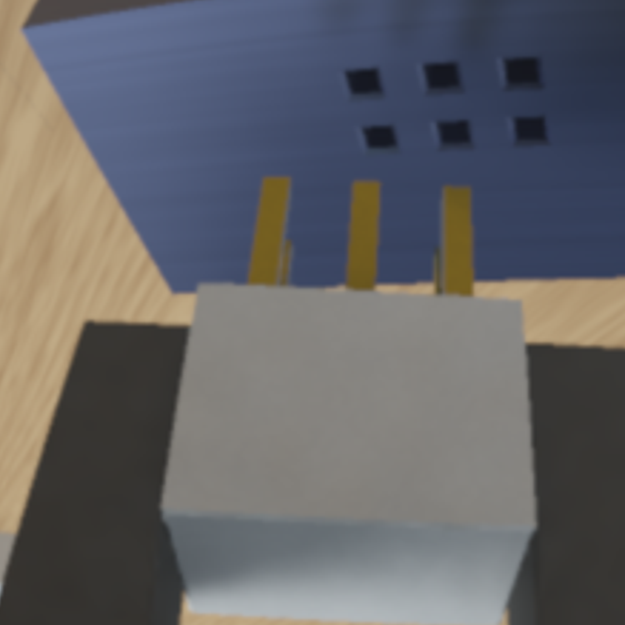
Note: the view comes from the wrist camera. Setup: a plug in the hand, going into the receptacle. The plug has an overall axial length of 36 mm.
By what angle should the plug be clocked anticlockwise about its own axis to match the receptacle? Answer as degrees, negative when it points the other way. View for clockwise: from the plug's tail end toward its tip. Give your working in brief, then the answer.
Across its tip, its midline runs from (265,217) to (464,227)
Matched to the receptacle, that would run from (269,234) to (463,210)
So it's rolled about 14° clockwise
So: 14

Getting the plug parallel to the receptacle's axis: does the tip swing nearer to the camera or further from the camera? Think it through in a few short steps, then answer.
If it were straight, the plug would be seen about 50° from end-on
It's seen about 46° from end-on
Its tail end leans 50 - 46 = 4° nearer to the camera, so its tip points further from the camera
So: nearer

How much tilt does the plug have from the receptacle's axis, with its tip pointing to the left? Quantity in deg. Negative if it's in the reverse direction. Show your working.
Tip at (364,222)
30 mm back along its center line: (349,508)
If it were straight, that would be at (316,519)
The difference has a component of 31.8 px to the right
At about 13.1 px/mm, that's 31.8 / 13.1 = 2.4 mm
Its tail end leans asin(2.4 / 30) = 5° that way, so its tip points to the left
So: 5

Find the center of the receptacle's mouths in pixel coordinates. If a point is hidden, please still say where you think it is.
(447,107)

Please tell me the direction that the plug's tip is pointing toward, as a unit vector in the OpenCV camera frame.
[0.01, -0.81, 0.59]

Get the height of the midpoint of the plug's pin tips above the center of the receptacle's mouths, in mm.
16.3 mm

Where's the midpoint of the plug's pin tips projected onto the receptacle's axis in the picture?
(433,228)

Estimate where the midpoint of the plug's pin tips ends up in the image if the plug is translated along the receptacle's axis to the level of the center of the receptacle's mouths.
(385,102)
